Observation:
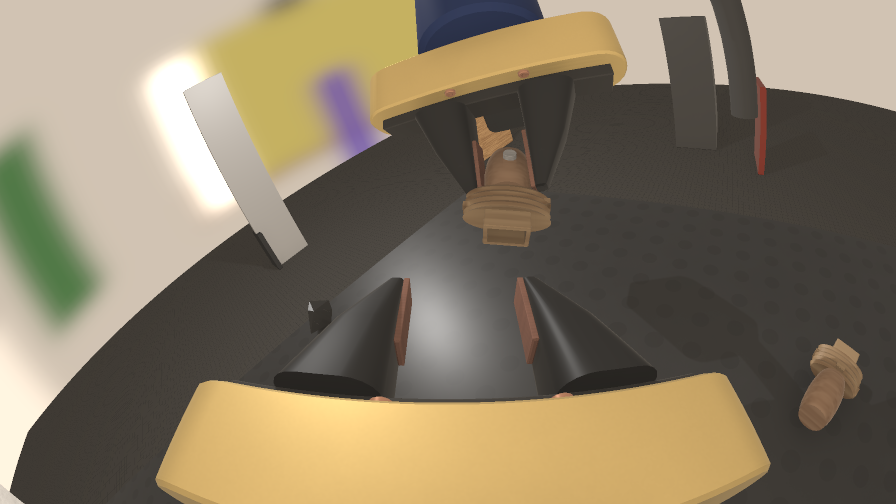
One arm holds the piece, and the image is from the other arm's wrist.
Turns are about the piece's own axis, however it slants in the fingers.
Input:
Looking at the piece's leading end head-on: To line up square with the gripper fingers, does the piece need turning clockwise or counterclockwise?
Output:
Counterclockwise
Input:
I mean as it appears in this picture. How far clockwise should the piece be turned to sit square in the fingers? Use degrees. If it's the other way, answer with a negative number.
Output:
-18
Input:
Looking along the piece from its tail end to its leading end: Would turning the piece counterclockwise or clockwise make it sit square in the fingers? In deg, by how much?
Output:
Clockwise, 18 deg
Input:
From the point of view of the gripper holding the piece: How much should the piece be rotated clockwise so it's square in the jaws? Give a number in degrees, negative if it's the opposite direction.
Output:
18
